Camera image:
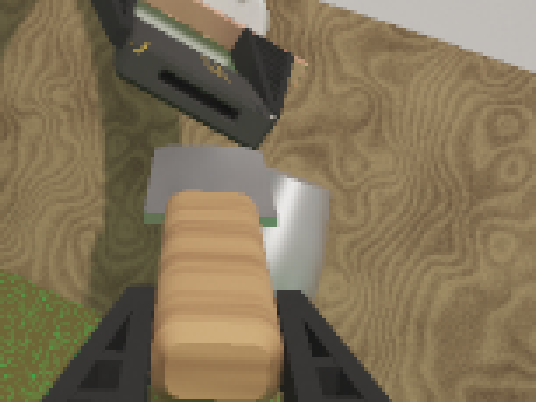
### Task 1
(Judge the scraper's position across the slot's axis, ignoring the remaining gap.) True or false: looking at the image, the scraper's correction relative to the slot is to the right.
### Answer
True
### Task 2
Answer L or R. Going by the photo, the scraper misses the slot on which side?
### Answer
L
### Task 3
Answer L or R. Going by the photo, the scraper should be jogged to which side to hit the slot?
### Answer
R
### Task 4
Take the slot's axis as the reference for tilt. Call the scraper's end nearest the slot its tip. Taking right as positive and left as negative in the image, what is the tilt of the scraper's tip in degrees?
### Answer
5°
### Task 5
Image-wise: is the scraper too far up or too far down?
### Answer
Too far down
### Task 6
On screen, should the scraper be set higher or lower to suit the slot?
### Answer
higher
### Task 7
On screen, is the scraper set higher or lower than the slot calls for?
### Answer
lower
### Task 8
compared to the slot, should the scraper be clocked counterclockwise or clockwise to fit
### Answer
clockwise
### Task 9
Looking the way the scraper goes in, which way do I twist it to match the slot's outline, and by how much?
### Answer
Clockwise, 28°
